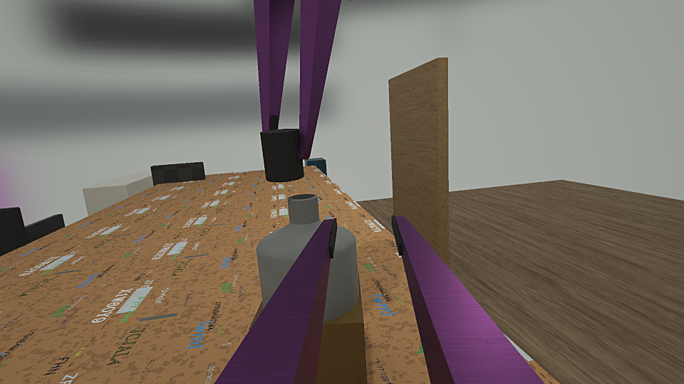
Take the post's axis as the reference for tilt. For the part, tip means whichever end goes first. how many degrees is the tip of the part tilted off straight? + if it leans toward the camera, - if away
-5.0°
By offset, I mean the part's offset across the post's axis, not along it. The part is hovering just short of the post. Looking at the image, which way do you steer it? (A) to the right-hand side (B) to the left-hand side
A
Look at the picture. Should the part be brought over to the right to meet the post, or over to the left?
right
